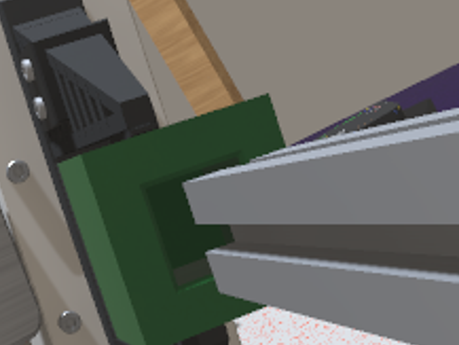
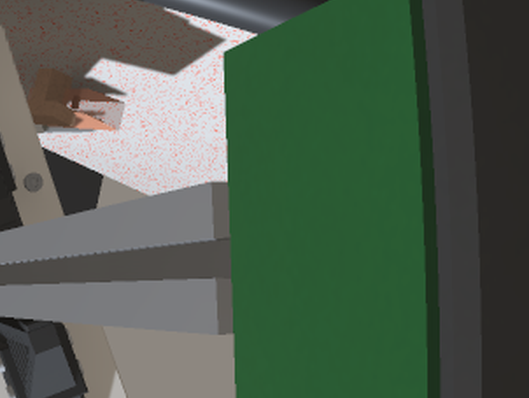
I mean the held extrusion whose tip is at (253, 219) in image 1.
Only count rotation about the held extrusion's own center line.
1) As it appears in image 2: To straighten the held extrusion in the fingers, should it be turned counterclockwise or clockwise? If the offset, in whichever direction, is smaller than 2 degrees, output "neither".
counterclockwise
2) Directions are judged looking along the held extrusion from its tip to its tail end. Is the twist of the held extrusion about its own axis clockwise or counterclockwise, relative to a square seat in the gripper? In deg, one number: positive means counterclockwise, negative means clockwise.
-18
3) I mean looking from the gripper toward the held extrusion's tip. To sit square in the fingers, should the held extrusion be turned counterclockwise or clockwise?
clockwise
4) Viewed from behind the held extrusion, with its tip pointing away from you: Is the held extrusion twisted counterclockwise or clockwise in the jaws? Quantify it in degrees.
counterclockwise, 18 degrees
